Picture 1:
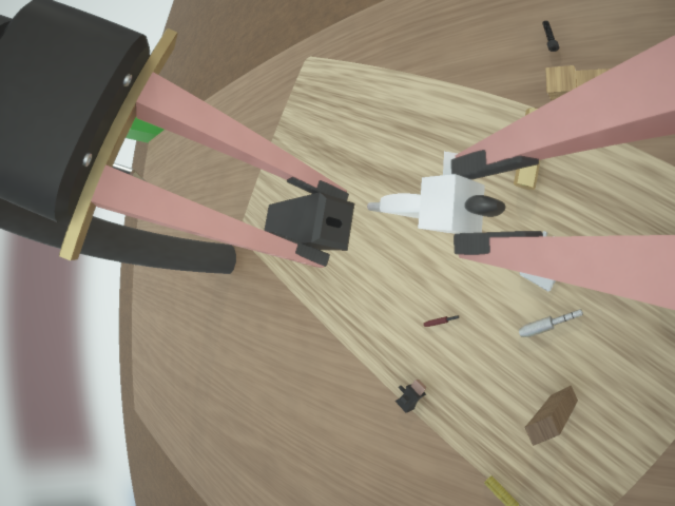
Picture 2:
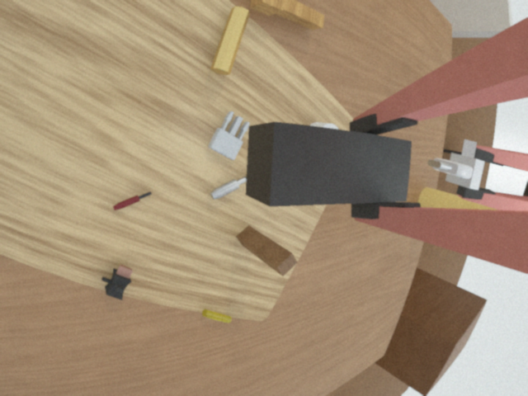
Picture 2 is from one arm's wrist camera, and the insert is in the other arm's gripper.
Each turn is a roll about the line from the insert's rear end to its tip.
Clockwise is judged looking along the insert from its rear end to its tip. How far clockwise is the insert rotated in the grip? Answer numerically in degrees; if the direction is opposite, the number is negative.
5
